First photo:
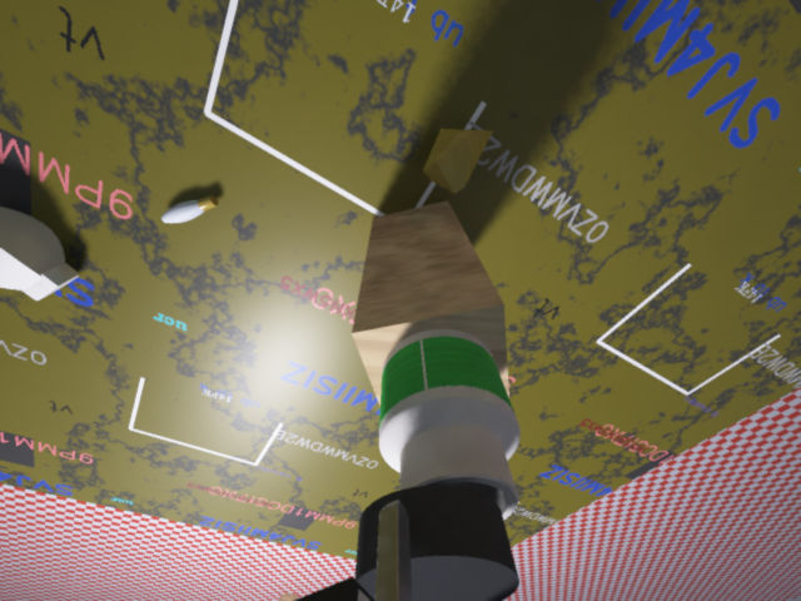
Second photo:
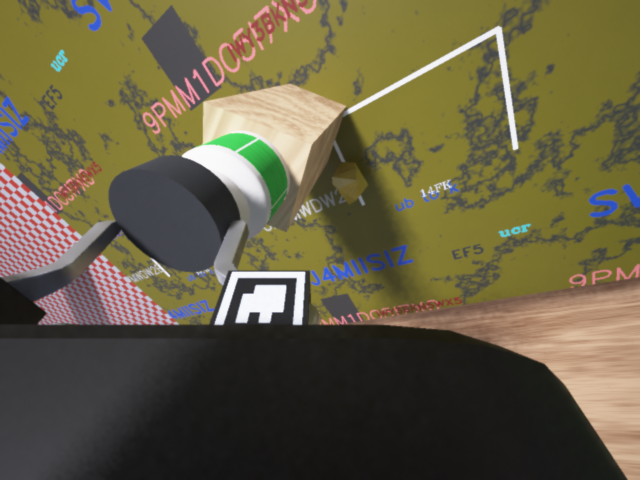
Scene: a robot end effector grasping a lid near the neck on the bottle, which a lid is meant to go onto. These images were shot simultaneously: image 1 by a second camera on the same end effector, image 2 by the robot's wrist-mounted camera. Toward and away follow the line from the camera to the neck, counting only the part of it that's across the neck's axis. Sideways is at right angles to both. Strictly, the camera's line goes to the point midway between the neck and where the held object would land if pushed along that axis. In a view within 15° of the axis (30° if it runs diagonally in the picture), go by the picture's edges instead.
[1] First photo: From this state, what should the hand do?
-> Shift the lid 7.5 mm right. Then slide it straight on.
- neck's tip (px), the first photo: [459, 508]
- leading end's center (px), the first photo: [430, 522]
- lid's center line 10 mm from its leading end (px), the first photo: [434, 574]
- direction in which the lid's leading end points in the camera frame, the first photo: [-0.02, -0.53, 0.85]
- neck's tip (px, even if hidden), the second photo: [194, 220]
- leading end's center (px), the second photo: [192, 207]
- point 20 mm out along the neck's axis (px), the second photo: [153, 254]
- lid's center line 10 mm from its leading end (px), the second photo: [171, 223]
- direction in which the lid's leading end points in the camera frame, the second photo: [0.21, -0.56, 0.80]
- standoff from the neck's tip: 2.6 mm
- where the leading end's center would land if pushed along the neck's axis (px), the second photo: [196, 204]
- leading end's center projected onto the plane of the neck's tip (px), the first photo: [429, 510]
